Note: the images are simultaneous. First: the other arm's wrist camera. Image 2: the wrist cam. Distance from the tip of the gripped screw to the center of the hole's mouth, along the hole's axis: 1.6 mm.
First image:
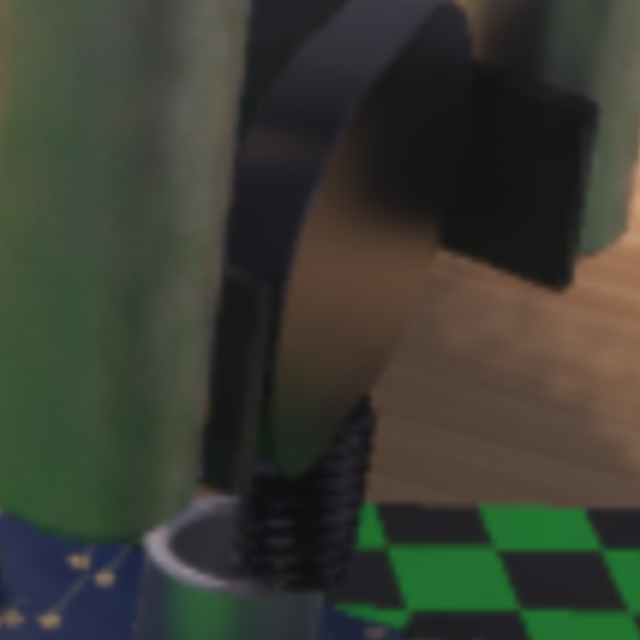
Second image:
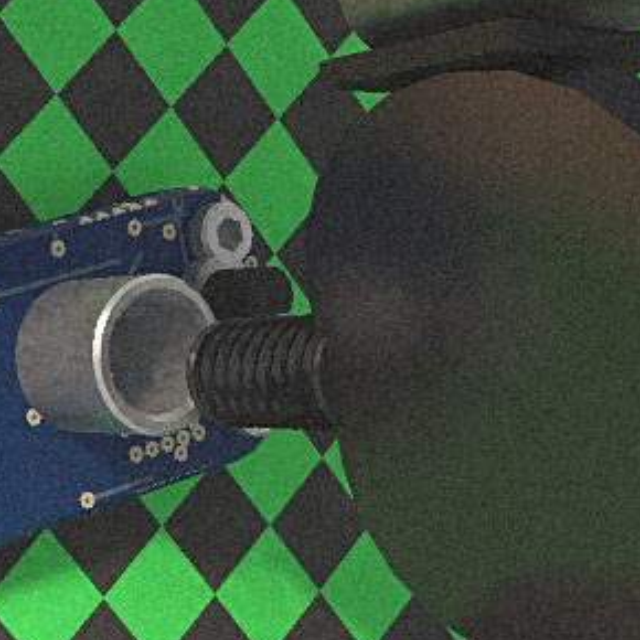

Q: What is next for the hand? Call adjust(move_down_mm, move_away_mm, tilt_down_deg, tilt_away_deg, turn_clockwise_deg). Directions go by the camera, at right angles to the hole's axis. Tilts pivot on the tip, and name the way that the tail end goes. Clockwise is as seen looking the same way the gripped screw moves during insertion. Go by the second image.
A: adjust(-1.7, -5.8, 0, 0, 0)
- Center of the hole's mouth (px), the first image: (239, 543)
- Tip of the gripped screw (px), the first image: (290, 562)
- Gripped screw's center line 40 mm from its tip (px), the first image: (361, 91)
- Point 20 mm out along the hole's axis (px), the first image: (271, 320)
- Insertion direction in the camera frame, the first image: [-0.16, 0.89, 0.42]
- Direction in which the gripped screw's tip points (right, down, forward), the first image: [-0.15, 0.90, 0.41]
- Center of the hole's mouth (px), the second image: (161, 354)
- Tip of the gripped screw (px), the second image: (226, 372)
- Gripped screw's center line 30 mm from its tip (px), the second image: (541, 370)
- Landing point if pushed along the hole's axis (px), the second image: (213, 372)
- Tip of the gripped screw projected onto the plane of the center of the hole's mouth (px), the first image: (288, 579)
